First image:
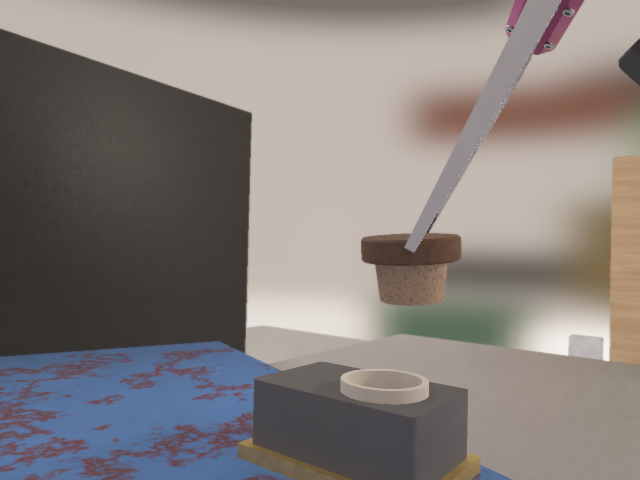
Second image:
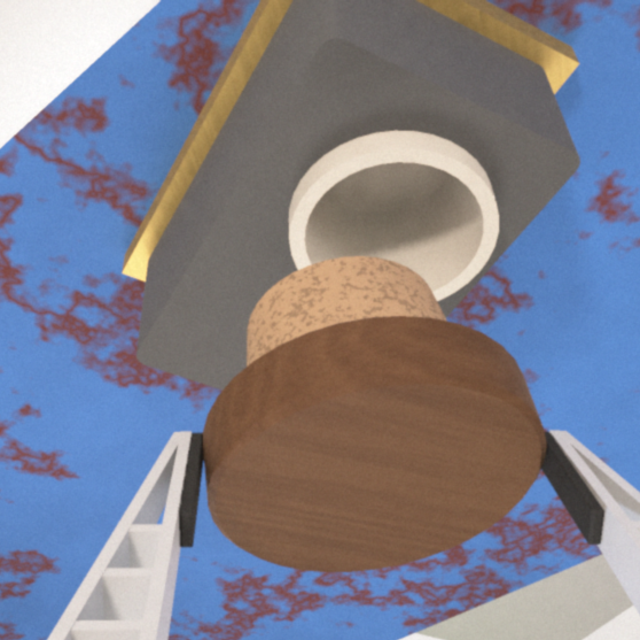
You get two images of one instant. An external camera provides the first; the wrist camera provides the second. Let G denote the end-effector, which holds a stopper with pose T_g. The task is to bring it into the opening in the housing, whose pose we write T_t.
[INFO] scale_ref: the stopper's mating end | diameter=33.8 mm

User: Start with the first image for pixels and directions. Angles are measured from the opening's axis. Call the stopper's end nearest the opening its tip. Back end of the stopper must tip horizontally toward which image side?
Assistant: Right

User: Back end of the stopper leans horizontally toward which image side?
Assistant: Left

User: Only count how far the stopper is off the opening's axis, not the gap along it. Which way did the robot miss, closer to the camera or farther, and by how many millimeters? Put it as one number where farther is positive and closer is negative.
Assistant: +12.4 mm

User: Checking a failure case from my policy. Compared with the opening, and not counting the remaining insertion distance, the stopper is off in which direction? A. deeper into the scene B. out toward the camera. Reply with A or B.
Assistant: A

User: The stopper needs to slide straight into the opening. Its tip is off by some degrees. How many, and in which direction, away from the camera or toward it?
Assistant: 6.2 degrees, away from the camera.

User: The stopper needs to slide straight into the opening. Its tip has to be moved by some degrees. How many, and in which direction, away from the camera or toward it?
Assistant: 6.2 degrees, toward the camera.

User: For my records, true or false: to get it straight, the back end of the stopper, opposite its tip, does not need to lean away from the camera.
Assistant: False

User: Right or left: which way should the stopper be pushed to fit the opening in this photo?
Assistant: It should be pushed to the left.

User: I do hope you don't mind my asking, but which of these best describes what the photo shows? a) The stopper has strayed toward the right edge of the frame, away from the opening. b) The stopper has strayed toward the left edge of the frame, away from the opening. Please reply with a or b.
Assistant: a
